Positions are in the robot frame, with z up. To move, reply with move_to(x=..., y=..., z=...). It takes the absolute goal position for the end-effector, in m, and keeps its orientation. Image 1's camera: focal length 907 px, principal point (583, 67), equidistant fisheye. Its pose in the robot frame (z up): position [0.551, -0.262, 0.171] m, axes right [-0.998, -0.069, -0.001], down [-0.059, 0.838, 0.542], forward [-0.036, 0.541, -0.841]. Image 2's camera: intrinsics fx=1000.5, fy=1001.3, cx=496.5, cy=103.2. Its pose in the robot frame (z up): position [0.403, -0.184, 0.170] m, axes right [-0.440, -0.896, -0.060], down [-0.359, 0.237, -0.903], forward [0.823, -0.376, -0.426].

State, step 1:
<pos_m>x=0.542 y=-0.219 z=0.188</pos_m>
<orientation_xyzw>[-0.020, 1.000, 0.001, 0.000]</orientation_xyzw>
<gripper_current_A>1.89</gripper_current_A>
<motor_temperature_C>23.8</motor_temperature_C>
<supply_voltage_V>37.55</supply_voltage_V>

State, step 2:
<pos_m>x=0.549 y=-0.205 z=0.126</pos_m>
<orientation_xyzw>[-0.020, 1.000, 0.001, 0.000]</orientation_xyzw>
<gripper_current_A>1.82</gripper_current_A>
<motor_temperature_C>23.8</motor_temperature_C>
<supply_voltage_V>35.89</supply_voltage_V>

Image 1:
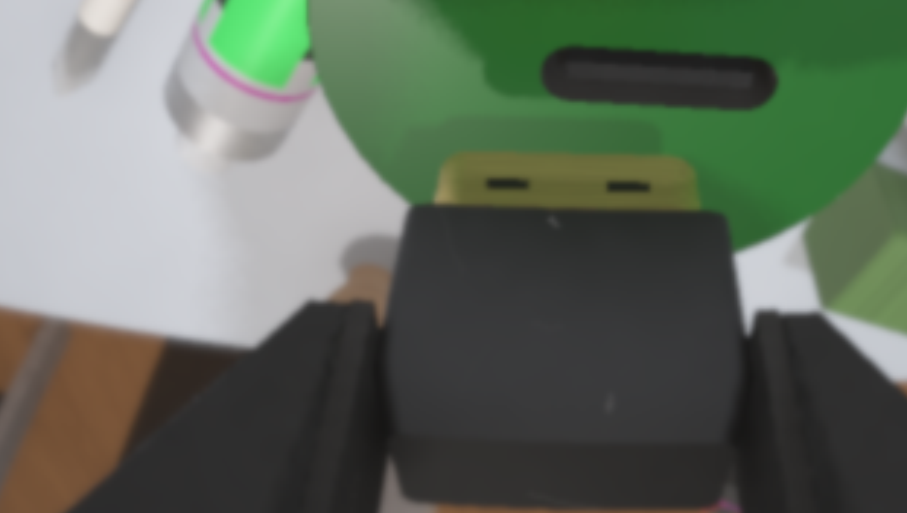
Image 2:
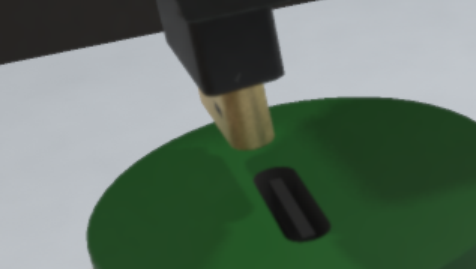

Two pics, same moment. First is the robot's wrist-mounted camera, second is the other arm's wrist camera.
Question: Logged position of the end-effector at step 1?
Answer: x=0.542 y=-0.219 z=0.188

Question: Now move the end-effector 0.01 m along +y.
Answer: move_to(x=0.549, y=-0.195, z=0.126)

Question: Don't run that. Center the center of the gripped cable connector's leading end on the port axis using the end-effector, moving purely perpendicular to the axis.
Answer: move_to(x=0.540, y=-0.209, z=0.126)
